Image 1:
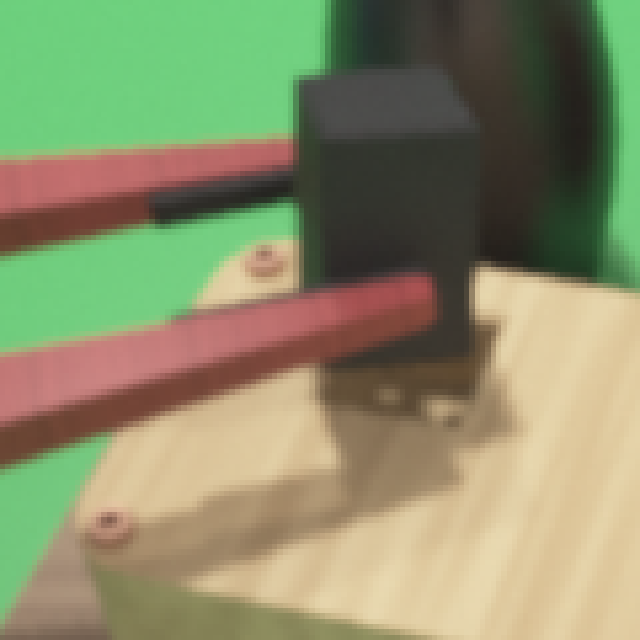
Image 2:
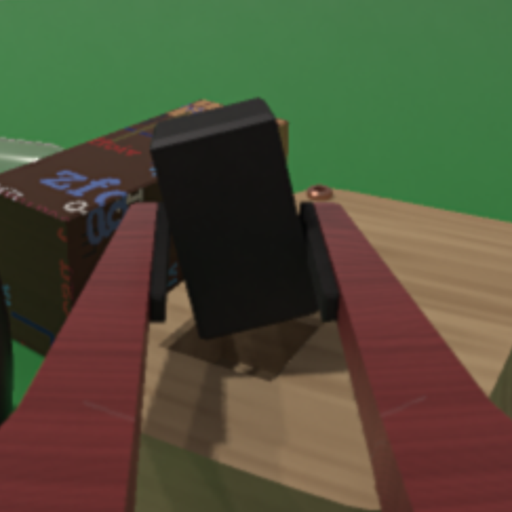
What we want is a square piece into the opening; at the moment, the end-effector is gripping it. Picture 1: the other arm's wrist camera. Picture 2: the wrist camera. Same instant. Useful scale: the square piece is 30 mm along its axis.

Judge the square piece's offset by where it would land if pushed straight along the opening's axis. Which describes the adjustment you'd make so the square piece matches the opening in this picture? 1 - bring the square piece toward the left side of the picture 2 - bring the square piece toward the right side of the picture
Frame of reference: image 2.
1
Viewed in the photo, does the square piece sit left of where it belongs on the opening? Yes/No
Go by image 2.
No
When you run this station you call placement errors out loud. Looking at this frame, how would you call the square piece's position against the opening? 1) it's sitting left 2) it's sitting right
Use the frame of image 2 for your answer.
2
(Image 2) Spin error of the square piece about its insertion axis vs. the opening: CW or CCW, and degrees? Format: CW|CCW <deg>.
CCW 33
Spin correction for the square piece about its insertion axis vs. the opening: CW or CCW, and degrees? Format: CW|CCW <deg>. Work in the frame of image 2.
CW 33
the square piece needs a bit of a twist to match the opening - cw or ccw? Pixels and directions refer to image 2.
cw
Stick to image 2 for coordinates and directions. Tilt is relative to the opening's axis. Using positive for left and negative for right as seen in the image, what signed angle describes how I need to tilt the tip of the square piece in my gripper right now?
14°
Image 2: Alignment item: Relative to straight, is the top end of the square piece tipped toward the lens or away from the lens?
The top end is tipped 9° away from the lens.
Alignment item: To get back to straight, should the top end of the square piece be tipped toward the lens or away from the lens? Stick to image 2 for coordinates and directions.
The top end should be tipped 9° toward the lens.
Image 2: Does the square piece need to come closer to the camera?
No.
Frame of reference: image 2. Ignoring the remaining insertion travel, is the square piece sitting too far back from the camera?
No.
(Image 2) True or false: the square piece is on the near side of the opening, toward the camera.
True
